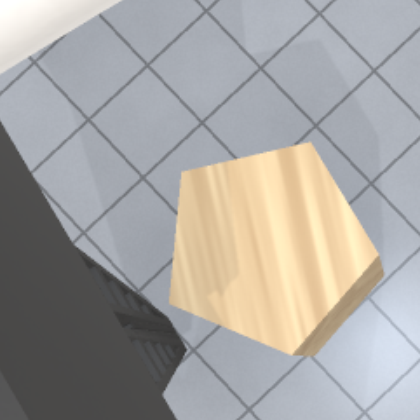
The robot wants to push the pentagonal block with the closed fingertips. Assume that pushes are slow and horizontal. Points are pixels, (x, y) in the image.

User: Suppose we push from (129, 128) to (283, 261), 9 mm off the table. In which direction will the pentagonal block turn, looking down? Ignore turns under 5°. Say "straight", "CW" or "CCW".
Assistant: straight
